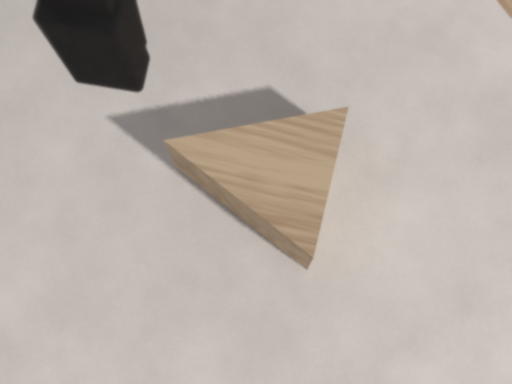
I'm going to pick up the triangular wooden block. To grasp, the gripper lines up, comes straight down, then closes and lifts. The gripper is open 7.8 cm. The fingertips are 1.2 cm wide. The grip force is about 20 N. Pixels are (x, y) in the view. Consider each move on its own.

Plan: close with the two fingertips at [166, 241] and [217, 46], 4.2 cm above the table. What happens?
The fingers miss it, and close on air.

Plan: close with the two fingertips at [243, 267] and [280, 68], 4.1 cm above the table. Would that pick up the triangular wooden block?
No.

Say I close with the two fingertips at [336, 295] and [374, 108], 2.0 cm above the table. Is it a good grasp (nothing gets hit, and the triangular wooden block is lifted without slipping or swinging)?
No.
